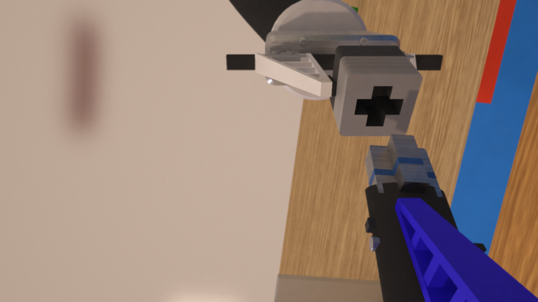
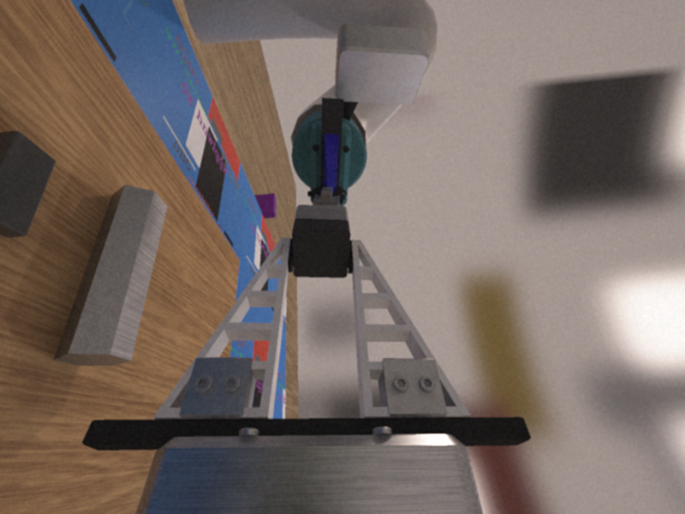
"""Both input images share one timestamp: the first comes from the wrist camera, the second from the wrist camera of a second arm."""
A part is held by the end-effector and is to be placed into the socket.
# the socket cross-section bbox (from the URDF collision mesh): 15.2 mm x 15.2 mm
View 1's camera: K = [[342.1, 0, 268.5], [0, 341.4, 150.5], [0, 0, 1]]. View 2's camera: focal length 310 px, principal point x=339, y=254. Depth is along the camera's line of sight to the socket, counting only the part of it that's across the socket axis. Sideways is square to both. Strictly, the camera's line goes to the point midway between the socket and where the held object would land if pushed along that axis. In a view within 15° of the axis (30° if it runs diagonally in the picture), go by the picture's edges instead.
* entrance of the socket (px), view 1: x=378, y=107
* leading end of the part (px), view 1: x=394, y=153
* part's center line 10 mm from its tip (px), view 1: x=401, y=181
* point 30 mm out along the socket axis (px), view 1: x=407, y=164
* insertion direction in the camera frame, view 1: [0.00, -0.61, 0.79]
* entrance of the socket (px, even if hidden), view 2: x=321, y=227
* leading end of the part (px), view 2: x=325, y=207
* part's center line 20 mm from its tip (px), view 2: x=327, y=197
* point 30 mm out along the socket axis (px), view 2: x=322, y=203
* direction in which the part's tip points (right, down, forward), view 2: [-0.02, 0.42, -0.91]
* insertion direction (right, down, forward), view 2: [0.04, 0.54, -0.84]
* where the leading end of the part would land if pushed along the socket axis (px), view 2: x=325, y=228
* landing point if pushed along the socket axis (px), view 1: x=372, y=107

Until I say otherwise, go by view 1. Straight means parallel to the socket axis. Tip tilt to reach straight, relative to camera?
4° away from the camera.

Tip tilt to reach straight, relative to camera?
4° away from the camera.

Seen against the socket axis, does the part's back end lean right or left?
left

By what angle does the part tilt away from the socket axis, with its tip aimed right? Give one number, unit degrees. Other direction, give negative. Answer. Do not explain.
7

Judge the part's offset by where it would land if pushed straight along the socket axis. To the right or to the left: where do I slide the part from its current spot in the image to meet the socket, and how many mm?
To the right, 1.8 mm

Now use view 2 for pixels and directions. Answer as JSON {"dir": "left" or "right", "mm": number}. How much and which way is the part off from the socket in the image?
{"dir": "right", "mm": 2.1}
